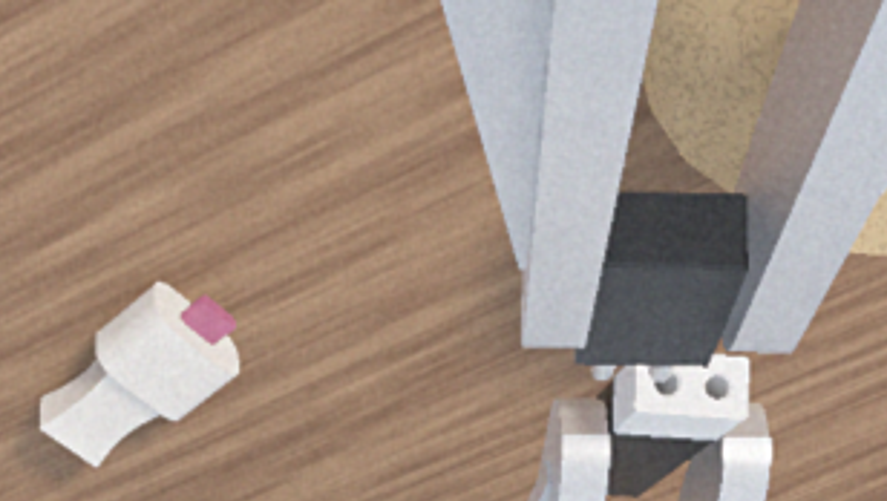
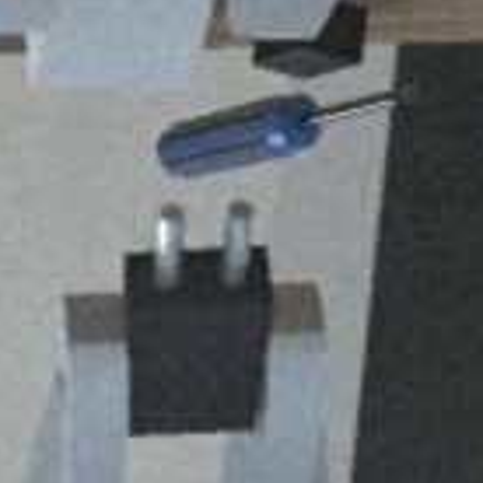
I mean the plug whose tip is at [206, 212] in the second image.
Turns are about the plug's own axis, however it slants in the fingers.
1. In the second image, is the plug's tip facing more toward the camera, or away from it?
toward
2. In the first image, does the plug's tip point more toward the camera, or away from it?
away
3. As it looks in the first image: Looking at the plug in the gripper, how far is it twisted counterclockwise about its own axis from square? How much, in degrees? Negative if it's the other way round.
0
